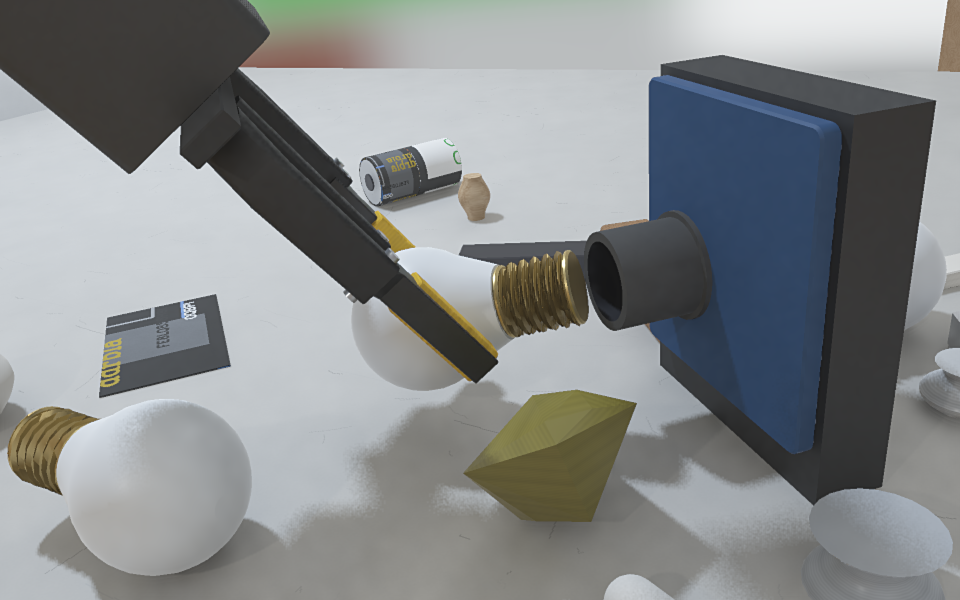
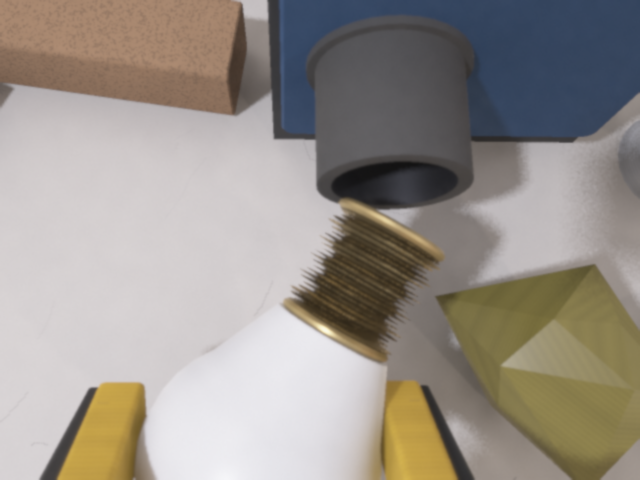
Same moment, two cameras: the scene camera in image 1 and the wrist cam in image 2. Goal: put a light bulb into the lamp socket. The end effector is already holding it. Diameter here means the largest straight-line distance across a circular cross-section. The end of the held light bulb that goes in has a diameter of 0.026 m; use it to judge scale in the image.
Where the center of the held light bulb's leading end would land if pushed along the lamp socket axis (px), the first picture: (603,280)
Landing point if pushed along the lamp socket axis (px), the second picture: (392,185)
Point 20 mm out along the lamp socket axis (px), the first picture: (548,293)
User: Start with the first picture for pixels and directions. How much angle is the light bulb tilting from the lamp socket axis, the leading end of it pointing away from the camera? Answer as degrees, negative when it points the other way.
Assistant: -33
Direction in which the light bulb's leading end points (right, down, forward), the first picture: [0.92, -0.20, -0.33]
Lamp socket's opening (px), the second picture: (394,185)
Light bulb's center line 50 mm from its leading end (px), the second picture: (275,434)
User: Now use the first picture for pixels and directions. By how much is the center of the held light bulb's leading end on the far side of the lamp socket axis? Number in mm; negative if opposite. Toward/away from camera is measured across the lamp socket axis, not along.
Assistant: 0
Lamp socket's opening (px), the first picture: (604,281)
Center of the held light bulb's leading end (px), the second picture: (393,226)
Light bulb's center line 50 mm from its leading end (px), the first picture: (440,315)
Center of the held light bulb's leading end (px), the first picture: (578,286)
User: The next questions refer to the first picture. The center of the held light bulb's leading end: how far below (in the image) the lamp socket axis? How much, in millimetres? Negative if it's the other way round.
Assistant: 0
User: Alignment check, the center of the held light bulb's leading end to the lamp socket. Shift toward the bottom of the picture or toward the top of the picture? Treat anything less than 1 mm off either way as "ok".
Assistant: ok
